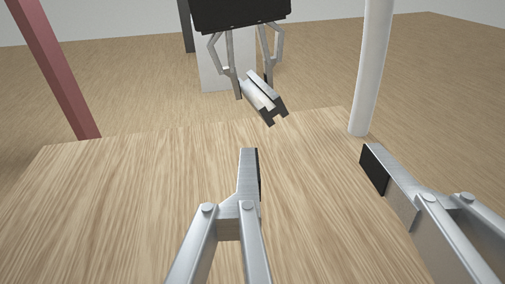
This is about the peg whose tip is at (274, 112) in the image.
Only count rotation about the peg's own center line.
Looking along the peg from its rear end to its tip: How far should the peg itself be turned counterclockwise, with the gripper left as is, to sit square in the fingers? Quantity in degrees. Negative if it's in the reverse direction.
21
